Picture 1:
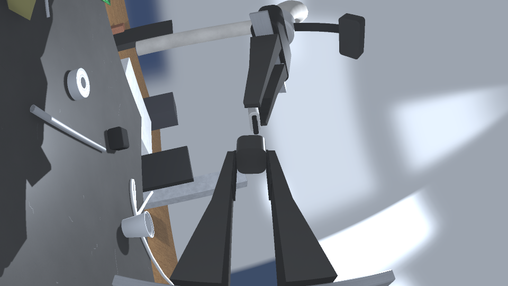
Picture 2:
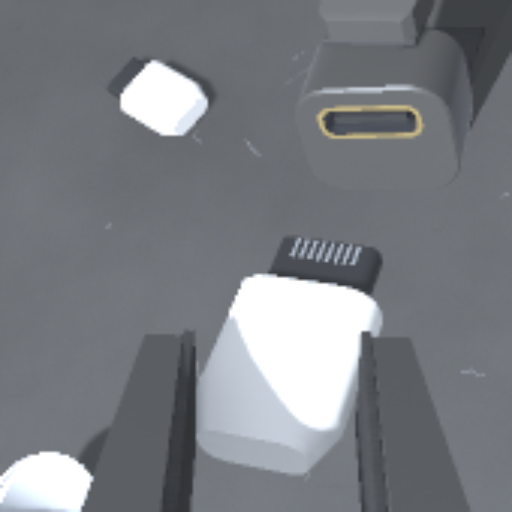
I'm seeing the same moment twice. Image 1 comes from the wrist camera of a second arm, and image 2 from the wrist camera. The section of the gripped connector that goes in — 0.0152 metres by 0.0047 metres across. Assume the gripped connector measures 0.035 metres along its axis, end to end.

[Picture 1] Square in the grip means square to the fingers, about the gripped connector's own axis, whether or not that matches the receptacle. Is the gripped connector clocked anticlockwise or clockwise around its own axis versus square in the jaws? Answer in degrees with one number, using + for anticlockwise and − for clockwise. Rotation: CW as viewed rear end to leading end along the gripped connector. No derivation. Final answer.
11.3

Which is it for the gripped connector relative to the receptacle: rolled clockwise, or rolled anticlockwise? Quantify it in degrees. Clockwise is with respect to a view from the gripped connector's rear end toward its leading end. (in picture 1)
clockwise, 5.0°

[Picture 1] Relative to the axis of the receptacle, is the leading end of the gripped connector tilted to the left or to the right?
right

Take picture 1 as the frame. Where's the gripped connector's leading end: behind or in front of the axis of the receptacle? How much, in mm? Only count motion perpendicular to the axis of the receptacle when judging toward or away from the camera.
0.0 mm

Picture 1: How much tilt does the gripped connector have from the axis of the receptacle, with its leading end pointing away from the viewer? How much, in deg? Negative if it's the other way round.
-6.0

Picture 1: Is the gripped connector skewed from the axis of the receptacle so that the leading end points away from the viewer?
no
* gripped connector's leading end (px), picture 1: [255, 127]
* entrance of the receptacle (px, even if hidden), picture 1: [256, 148]
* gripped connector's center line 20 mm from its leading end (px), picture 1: [254, 117]
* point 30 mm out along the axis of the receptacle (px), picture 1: [255, 126]
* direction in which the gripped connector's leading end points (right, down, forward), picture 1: [0.06, 0.54, -0.84]
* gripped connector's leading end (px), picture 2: [332, 250]
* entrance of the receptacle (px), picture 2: [369, 122]
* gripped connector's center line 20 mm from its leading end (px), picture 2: [289, 360]
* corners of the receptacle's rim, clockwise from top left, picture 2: [320, 112], [414, 108], [419, 132], [327, 135]
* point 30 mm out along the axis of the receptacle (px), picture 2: [331, 256]
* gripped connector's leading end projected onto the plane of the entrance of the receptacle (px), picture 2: [370, 122]
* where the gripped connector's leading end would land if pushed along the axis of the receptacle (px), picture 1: [256, 148]
